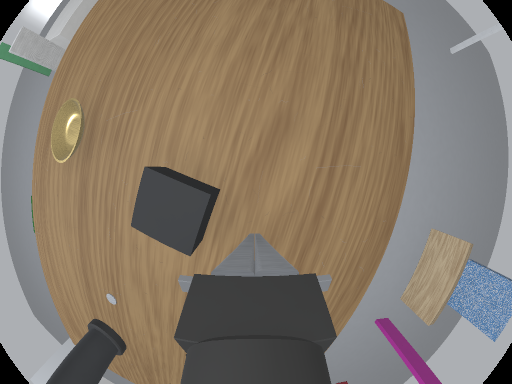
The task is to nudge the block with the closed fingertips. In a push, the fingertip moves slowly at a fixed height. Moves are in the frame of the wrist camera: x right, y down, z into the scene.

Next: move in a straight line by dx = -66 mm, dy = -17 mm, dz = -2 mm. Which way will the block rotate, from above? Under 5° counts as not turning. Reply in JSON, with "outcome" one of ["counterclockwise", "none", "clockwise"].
{"outcome": "clockwise"}

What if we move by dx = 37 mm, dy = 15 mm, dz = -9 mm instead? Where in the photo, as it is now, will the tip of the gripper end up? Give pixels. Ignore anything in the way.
(294, 252)

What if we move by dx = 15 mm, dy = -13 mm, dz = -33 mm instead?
(273, 228)

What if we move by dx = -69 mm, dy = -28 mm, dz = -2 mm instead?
(184, 205)

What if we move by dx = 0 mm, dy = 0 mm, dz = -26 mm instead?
(254, 242)

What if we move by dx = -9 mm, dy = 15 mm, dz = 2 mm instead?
(245, 249)
